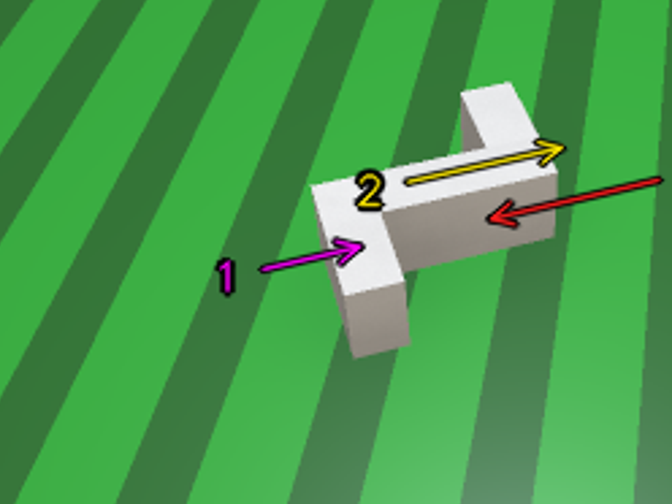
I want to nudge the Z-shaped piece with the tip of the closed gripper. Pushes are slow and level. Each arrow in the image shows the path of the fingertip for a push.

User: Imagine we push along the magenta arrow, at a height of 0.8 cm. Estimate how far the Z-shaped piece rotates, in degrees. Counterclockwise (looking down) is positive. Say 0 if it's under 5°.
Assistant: 0
